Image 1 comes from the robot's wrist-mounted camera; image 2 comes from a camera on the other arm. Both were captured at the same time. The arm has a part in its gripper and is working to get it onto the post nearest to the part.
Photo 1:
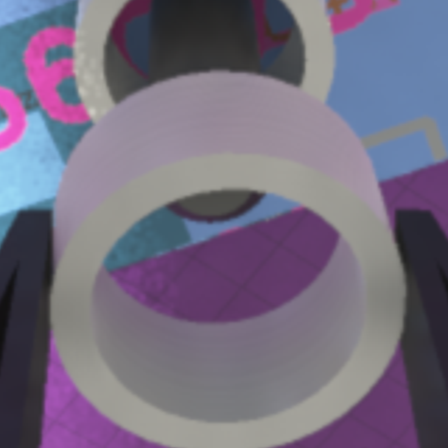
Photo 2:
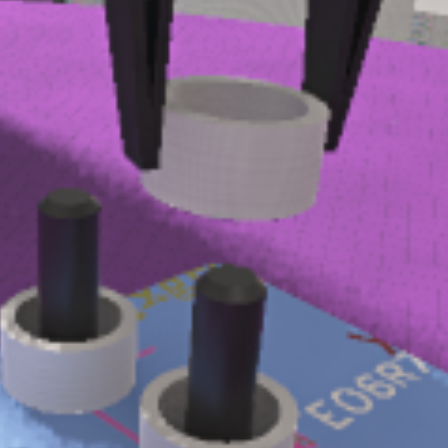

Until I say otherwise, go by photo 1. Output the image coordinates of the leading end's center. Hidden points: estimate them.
(217, 217)
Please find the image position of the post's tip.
(211, 178)
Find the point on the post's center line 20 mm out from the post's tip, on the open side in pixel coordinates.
(218, 287)
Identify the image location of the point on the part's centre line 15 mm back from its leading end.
(228, 308)
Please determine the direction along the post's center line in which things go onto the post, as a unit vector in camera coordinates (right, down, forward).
[-0.01, -0.46, 0.89]
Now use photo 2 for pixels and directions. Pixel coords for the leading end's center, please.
(228, 186)
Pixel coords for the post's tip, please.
(232, 275)
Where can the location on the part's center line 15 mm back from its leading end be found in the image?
(238, 101)
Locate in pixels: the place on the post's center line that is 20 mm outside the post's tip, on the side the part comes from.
(242, 165)
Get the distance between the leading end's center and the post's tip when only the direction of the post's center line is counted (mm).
14.7 mm
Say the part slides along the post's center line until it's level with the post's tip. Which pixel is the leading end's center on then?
(221, 264)
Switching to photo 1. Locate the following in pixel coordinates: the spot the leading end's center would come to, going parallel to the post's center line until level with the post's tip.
(212, 141)
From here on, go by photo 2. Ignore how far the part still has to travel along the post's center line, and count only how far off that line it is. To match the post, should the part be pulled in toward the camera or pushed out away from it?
Pulled in
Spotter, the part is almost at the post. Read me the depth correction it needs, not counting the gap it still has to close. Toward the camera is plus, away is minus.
+3.6 mm
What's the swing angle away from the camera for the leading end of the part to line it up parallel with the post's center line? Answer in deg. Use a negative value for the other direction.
1
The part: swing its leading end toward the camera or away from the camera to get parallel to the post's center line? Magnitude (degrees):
away, 1 degree
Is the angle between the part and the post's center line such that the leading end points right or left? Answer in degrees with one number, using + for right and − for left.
-1
